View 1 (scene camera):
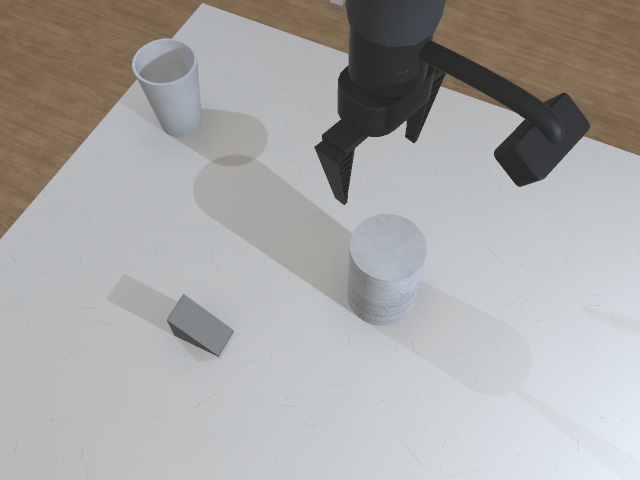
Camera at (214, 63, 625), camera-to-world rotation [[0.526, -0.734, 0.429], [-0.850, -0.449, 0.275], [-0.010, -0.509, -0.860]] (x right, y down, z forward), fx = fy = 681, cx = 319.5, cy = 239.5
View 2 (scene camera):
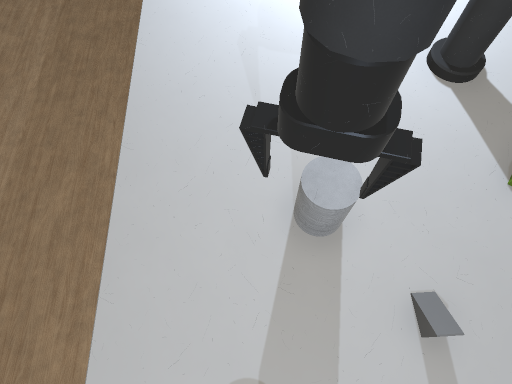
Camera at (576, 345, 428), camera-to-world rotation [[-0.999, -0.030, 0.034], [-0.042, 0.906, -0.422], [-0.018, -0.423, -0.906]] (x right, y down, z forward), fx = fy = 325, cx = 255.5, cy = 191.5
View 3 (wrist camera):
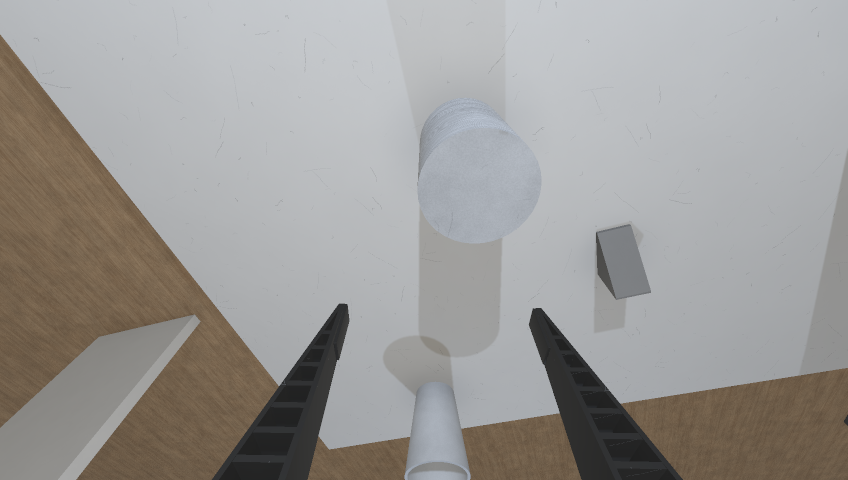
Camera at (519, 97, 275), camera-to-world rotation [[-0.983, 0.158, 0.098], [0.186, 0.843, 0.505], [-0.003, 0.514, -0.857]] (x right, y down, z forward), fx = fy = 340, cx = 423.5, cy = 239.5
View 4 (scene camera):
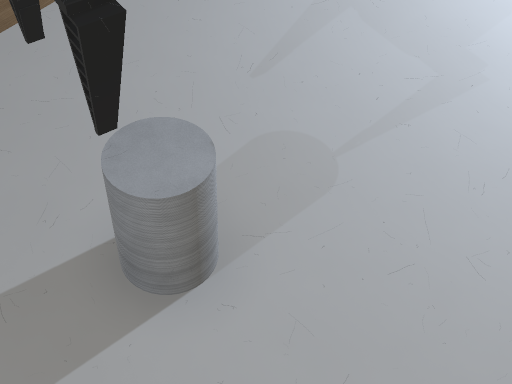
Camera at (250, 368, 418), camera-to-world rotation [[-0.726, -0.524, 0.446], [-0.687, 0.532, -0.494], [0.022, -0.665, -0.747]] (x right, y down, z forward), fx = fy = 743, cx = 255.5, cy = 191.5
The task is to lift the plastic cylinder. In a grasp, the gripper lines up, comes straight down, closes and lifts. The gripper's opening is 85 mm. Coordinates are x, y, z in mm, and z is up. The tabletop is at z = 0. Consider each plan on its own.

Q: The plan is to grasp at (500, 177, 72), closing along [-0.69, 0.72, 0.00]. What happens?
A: It's held firmly, and lifts cleanly.

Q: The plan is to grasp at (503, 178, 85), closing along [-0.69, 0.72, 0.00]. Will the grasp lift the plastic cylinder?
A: Yes

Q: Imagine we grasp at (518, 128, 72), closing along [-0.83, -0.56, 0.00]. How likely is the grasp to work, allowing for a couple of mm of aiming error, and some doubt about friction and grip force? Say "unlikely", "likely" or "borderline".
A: unlikely

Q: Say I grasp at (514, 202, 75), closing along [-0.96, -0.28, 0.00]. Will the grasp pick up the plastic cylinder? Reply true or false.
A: false

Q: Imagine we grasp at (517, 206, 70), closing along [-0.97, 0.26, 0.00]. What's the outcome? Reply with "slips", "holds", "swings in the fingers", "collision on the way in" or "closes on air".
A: slips

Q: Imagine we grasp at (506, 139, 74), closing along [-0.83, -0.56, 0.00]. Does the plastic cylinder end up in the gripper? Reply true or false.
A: false

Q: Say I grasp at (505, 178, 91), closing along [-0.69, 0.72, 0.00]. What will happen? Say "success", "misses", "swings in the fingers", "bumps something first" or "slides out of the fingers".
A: success

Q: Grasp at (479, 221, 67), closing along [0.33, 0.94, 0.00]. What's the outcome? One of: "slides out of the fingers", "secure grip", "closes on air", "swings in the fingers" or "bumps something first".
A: bumps something first

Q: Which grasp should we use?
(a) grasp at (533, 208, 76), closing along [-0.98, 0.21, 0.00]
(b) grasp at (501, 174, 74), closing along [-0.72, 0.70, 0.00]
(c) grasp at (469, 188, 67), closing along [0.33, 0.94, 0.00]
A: (b)
